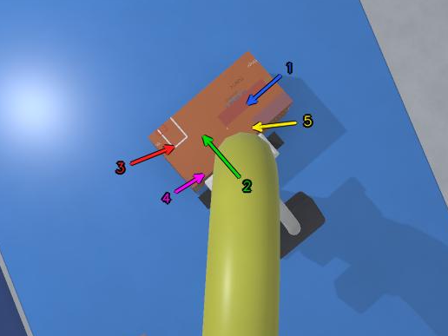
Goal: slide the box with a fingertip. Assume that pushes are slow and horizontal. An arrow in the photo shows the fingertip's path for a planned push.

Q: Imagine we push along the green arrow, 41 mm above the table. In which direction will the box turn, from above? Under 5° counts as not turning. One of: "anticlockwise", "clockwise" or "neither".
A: clockwise
